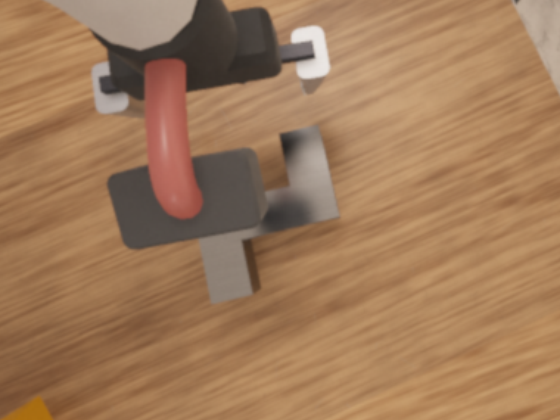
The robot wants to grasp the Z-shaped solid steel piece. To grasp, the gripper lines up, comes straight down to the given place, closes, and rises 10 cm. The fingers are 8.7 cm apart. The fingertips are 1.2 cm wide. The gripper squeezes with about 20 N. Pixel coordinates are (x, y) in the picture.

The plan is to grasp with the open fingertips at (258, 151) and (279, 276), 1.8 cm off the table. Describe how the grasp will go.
It's held firmly, and lifts cleanly.
